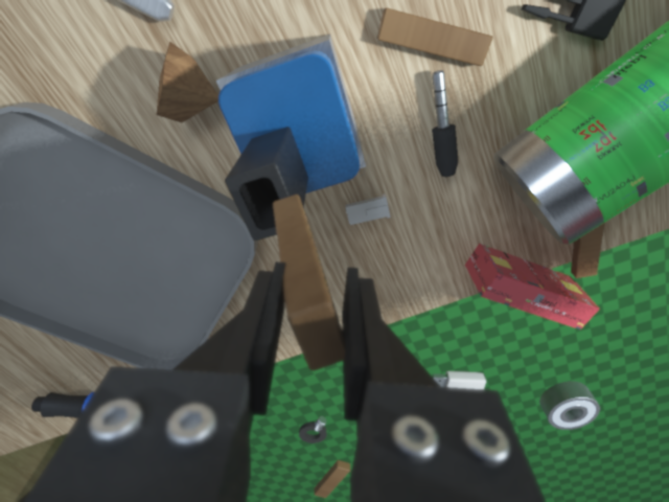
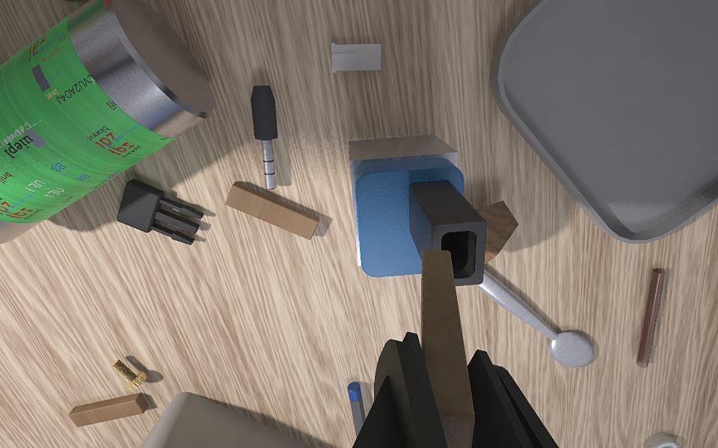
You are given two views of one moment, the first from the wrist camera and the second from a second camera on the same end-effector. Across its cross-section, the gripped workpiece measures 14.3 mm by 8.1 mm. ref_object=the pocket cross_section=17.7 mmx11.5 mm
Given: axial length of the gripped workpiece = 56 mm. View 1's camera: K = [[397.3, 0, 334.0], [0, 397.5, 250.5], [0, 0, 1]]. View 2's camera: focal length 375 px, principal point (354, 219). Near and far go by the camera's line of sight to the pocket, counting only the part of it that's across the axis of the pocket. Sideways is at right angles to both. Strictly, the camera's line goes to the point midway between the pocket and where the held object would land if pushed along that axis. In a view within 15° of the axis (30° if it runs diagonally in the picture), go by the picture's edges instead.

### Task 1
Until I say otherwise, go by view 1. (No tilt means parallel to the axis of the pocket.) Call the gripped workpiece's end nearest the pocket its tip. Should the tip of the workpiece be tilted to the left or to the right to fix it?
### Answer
The tip should be tilted to the right.
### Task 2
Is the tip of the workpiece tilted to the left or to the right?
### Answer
The tip is tilted to the left.
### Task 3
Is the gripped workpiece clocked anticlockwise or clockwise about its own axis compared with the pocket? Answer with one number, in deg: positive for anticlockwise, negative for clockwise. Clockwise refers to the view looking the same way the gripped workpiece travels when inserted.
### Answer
-2
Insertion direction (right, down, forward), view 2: [-0.03, -0.38, 0.93]
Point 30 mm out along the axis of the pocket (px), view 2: (491, 310)
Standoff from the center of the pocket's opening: 12.2 mm
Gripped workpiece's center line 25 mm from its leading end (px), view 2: (438, 323)
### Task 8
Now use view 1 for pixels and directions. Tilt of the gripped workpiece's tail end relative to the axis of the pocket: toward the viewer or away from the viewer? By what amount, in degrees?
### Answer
6 degrees toward
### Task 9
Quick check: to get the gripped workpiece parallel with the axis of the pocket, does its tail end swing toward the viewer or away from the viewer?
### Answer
Away
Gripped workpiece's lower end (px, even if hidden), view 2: (435, 270)
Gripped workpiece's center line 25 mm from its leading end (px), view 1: (301, 257)
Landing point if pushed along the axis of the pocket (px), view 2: (426, 251)
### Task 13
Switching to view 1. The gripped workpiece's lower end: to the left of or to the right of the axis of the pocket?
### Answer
Right
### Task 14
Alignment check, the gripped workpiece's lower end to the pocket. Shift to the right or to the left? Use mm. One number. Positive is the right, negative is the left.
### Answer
-9.9
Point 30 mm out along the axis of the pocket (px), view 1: (246, 251)
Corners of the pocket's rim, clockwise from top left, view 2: (441, 232), (476, 230), (474, 277), (440, 280)
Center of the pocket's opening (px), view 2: (458, 255)
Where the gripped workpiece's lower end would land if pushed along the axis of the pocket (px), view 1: (296, 202)
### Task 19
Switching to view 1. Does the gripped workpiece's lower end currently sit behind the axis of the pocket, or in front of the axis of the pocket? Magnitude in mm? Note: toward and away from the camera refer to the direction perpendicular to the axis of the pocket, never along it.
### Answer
4.2 mm in front
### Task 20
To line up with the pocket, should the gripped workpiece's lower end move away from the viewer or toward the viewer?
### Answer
Away
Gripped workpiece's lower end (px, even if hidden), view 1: (292, 218)
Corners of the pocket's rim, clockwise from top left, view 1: (236, 185), (269, 174), (289, 222), (258, 231)
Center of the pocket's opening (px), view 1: (263, 204)
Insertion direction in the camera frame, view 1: [0.00, -0.52, 0.86]
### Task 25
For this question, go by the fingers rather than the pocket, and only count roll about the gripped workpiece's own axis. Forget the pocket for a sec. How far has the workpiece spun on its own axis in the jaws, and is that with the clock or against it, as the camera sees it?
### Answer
21 degrees against the clock
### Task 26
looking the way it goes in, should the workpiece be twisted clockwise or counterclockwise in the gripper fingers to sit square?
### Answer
clockwise
